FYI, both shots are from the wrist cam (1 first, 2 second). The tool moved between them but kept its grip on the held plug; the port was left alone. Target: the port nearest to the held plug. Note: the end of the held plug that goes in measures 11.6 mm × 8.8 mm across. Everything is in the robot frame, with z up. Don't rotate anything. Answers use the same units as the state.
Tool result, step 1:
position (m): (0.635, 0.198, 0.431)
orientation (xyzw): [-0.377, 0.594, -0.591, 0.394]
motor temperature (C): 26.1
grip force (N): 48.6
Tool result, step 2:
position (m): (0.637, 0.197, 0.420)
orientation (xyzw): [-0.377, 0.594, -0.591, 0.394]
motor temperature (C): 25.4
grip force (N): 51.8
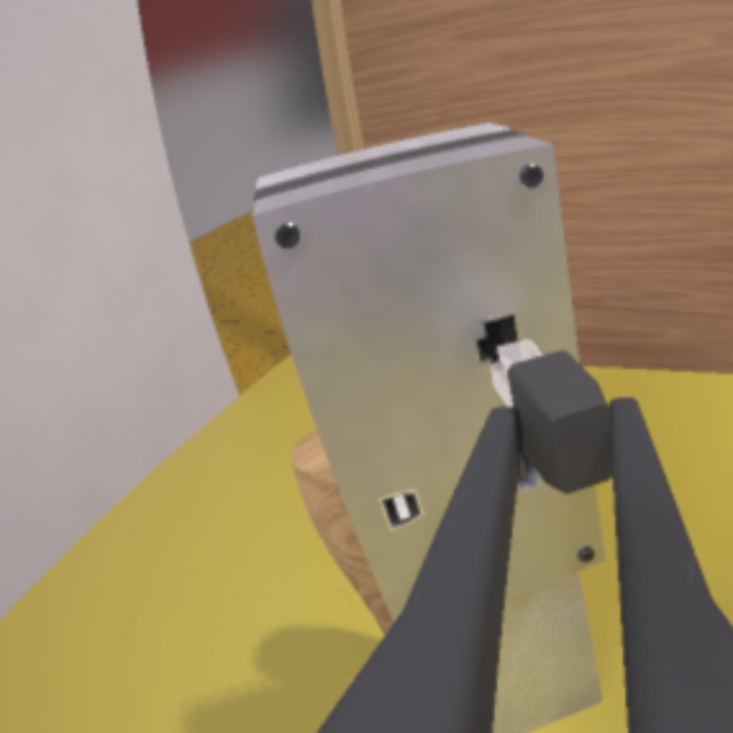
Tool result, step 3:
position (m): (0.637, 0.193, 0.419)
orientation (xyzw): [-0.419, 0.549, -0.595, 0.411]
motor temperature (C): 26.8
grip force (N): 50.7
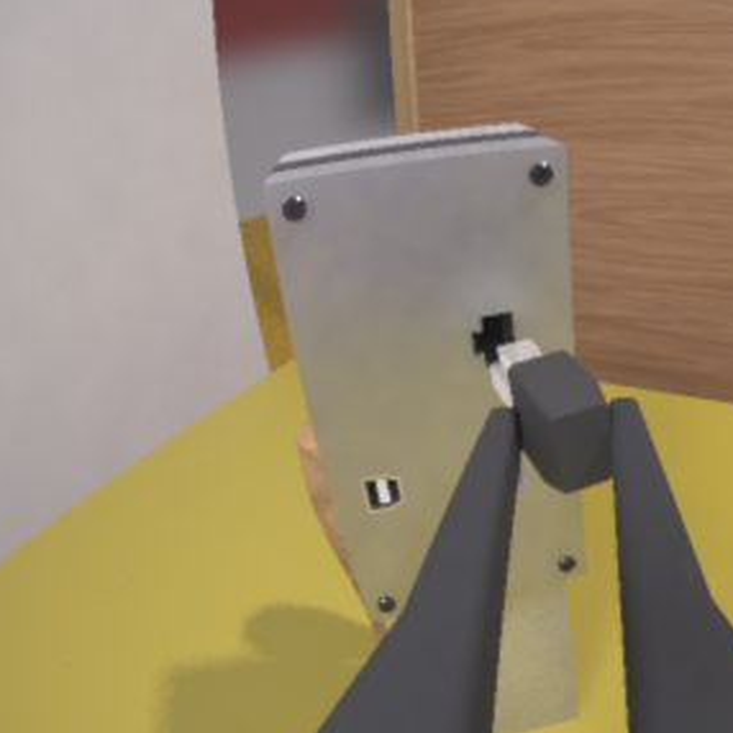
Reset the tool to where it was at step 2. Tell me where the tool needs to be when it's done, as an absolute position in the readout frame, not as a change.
(0.637, 0.197, 0.420)
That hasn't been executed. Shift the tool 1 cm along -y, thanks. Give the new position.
(0.637, 0.183, 0.419)
